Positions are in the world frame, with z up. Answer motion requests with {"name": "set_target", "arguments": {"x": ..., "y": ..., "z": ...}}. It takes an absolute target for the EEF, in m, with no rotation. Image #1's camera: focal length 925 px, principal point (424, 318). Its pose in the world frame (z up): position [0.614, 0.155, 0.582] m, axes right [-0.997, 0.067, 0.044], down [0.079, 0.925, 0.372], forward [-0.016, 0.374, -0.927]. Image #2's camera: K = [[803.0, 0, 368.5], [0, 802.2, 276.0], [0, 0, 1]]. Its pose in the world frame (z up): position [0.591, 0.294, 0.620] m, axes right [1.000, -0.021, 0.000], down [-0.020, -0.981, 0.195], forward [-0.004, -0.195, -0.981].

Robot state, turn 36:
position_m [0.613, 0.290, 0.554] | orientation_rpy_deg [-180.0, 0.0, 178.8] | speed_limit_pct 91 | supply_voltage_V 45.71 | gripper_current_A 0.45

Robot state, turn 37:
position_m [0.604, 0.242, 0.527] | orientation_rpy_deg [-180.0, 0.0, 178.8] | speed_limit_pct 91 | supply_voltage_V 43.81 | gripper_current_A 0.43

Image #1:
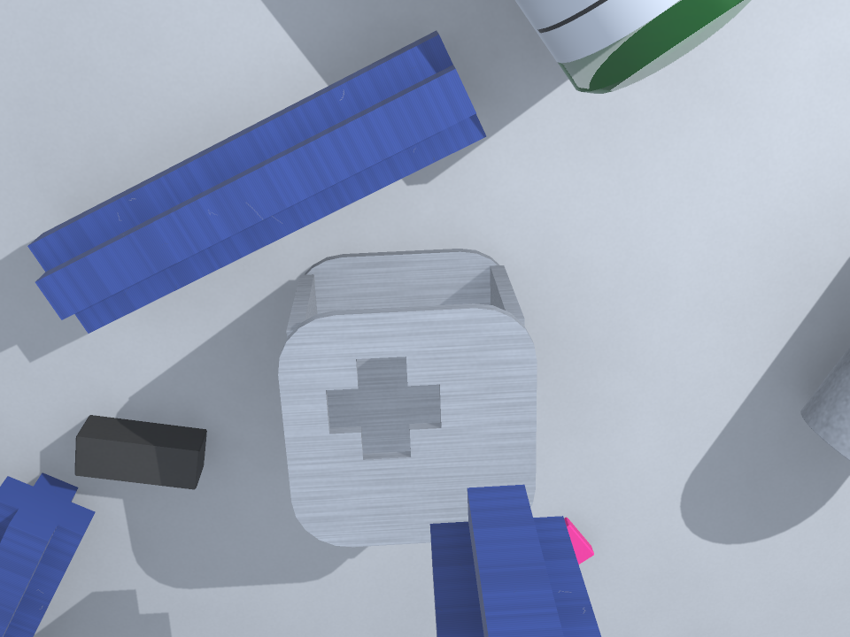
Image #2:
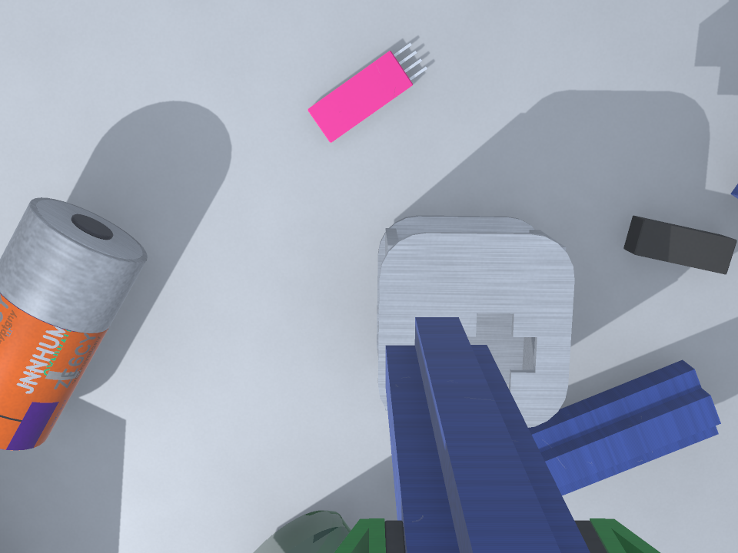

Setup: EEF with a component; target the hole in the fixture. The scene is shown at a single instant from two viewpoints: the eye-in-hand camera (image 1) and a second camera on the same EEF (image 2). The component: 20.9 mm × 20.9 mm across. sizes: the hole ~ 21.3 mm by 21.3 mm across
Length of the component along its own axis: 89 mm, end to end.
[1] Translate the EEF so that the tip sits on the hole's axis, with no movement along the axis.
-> {"name": "set_target", "arguments": {"x": 0.621, "y": 0.234, "z": 0.527}}

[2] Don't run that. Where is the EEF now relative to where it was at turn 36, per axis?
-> [-0.009, -0.048, -0.027]
